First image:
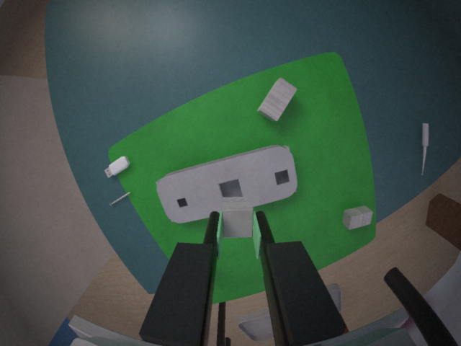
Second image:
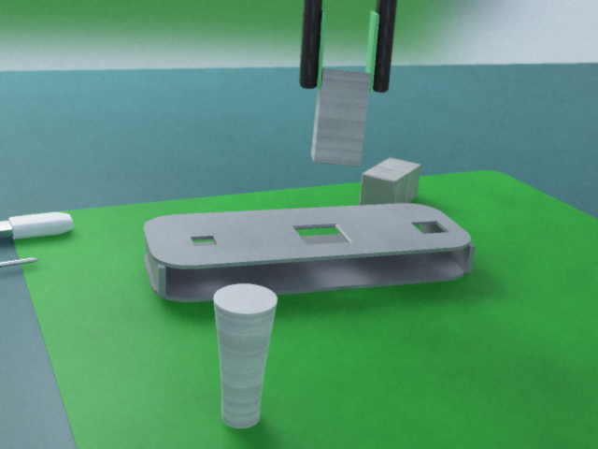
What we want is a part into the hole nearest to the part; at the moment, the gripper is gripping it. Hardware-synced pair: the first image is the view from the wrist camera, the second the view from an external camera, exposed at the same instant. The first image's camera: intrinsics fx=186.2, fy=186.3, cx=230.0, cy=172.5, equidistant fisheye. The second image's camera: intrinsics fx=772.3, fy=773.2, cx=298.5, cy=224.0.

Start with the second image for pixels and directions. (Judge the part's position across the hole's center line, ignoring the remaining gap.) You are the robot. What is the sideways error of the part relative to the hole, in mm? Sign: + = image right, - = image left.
+3.4 mm

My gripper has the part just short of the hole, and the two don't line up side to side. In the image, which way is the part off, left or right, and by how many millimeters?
Right, 3.4 mm

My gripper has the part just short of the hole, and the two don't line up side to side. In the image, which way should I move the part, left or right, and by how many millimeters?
Left, 3.4 mm

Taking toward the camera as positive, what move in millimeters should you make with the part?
-2.3 mm

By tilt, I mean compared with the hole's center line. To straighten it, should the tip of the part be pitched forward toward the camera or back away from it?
The tip should be pitched back away from the camera.

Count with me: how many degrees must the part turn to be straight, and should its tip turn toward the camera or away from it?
11 degrees, away from the camera.
